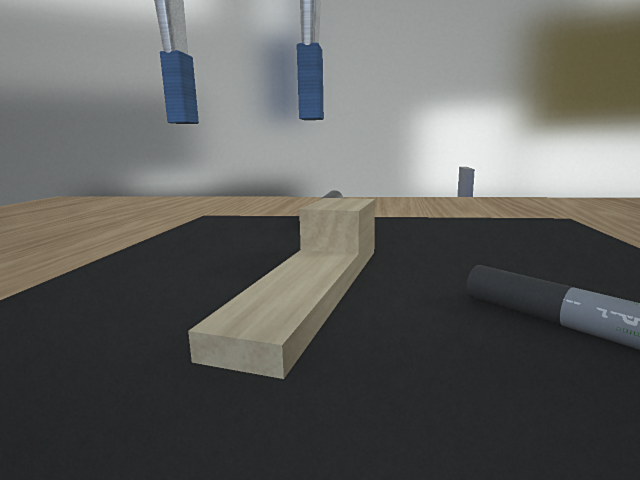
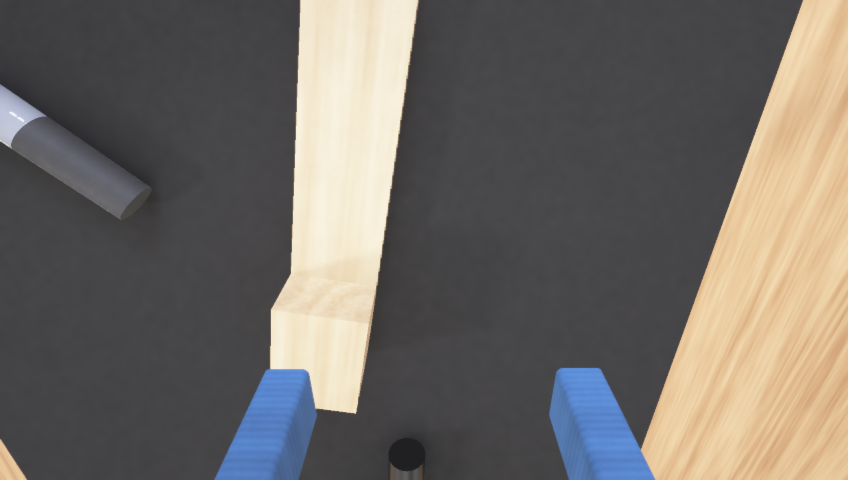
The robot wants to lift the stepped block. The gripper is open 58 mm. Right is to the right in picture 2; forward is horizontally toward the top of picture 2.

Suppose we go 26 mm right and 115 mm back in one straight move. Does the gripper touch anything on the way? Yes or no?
No
